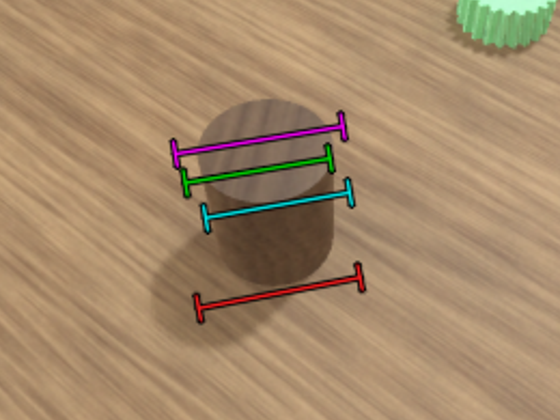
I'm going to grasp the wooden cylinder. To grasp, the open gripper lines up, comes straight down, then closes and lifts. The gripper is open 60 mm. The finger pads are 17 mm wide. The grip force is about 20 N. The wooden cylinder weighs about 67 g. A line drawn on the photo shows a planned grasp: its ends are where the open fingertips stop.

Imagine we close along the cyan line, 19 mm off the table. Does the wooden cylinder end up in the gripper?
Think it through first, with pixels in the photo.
Open fingertips: [205, 217] and [349, 192]
Way in: clear.
The fingers overlap it by 38 mm from their tips.
Width at the pads: 49 mm
Once gripped, the pads press on it head-on.
Weight: about 67 g
Center of mass: [270, 195], 2 mm horizontally from the middle of where it's gripped
The pads can hold that.
Answer: Yes.
